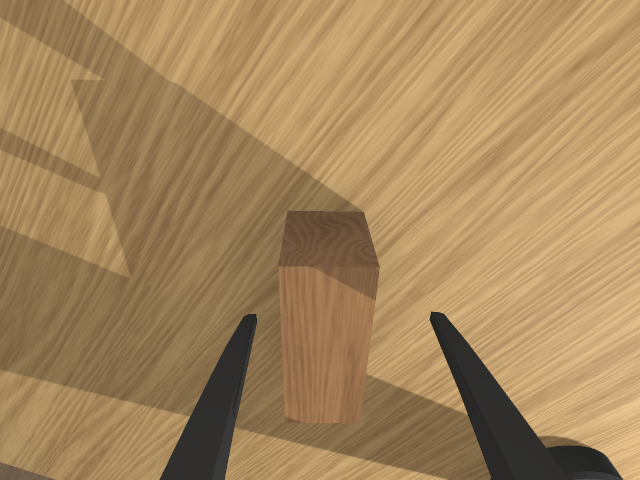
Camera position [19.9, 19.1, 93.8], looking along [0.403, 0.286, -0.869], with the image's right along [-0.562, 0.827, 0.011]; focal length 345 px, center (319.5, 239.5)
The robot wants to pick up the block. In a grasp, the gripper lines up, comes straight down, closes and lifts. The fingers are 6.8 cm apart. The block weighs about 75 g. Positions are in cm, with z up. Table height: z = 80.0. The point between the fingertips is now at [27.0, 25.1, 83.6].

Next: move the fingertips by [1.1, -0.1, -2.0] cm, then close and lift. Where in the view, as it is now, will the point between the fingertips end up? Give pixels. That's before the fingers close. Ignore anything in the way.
[325, 301]

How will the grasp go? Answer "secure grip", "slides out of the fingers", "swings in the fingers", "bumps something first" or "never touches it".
secure grip

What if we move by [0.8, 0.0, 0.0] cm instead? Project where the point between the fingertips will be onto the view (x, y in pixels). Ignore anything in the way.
[332, 328]

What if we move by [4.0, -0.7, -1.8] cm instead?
[280, 338]

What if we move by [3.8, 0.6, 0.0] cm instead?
[303, 376]

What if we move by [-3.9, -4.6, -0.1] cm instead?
[298, 173]
